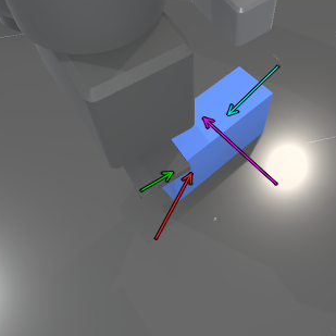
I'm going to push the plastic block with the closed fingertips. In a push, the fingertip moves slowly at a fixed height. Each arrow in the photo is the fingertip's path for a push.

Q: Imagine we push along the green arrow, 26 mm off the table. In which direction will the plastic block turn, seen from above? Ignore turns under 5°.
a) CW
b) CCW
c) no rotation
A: c
